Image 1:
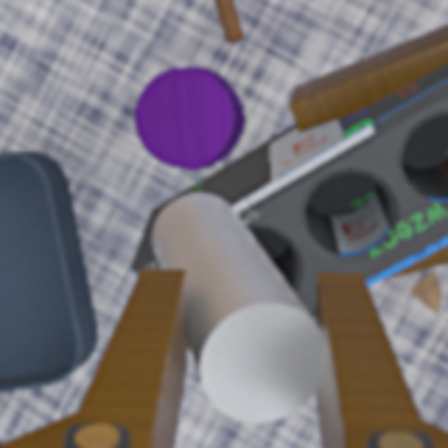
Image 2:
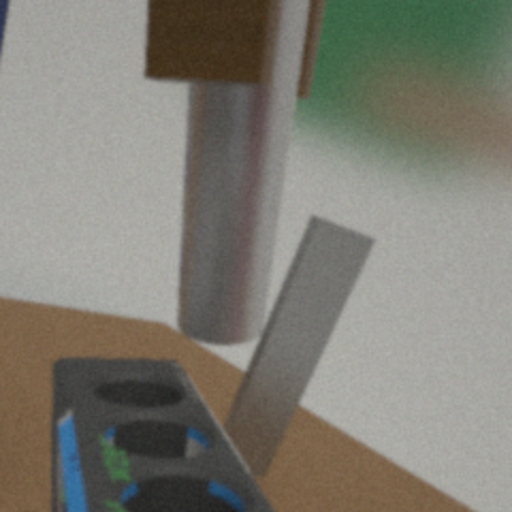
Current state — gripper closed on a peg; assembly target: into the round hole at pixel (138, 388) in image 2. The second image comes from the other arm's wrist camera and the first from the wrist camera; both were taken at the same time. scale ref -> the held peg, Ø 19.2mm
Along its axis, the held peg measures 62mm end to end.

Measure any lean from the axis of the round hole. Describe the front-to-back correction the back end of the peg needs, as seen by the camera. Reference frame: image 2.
Leaning away from the camera
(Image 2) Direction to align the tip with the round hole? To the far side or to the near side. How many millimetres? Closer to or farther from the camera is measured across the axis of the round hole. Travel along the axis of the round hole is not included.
7.3 mm to the near side
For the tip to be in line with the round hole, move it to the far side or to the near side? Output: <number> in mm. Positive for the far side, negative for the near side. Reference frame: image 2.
-7.3
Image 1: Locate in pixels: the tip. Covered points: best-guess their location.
[197, 236]
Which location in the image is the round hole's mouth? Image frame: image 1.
[255, 270]
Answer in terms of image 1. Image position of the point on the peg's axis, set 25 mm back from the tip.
[218, 277]
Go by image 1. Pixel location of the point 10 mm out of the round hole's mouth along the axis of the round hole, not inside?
[254, 287]
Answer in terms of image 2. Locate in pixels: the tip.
[220, 324]
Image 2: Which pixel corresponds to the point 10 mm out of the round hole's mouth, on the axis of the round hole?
[141, 344]
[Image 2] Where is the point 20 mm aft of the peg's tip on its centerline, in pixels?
[228, 233]
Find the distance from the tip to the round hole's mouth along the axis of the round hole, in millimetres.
14.1
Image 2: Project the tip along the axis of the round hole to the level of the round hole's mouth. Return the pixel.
[212, 385]
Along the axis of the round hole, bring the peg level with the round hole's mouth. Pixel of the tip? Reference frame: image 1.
[201, 215]
